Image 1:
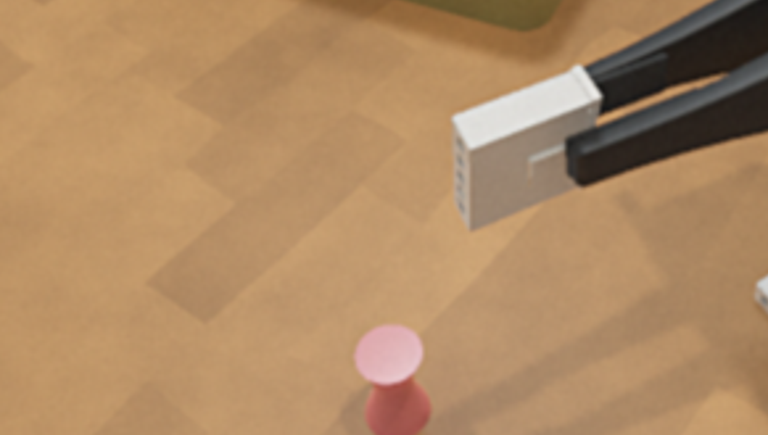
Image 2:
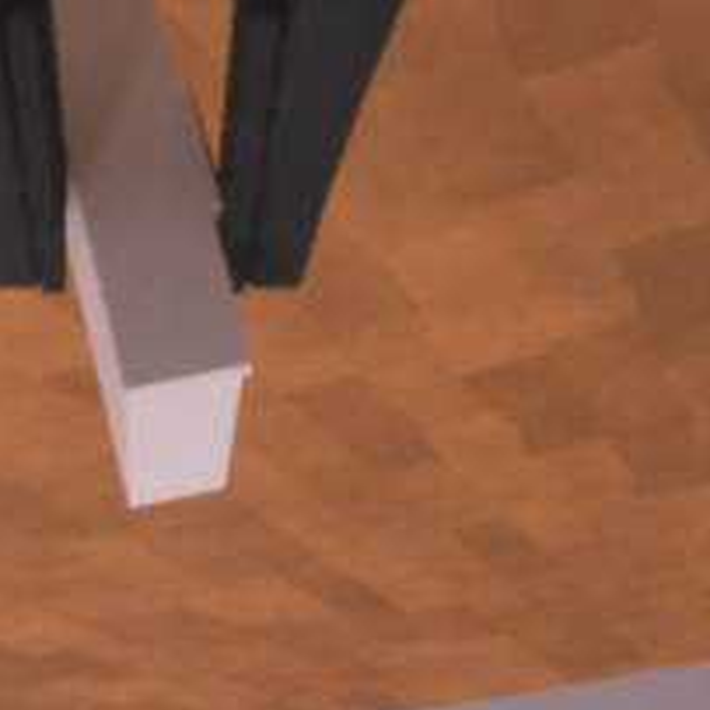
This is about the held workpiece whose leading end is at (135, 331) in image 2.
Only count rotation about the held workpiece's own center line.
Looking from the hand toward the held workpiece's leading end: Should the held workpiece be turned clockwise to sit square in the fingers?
yes
